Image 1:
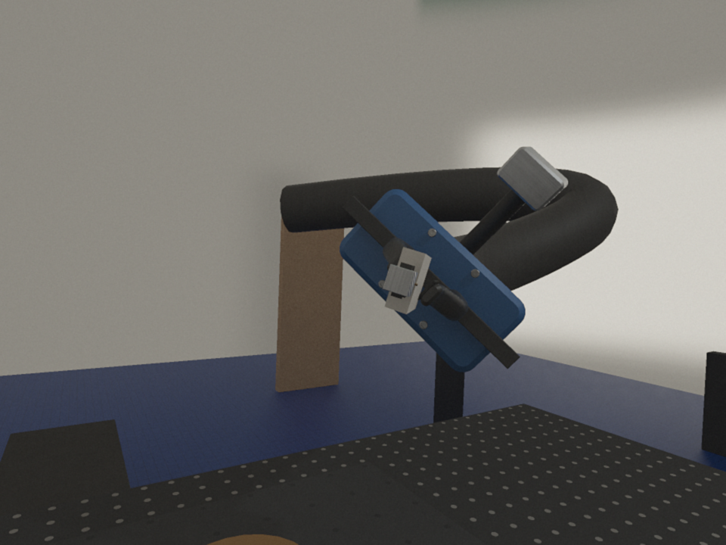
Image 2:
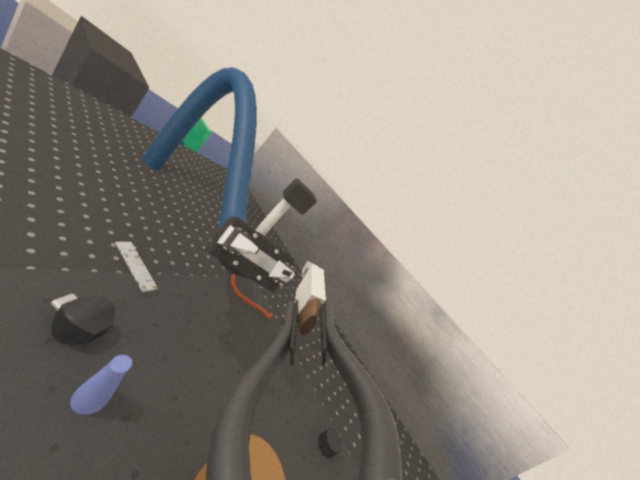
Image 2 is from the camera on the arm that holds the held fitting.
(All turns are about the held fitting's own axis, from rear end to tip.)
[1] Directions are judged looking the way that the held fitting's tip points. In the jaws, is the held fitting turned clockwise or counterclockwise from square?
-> Clockwise
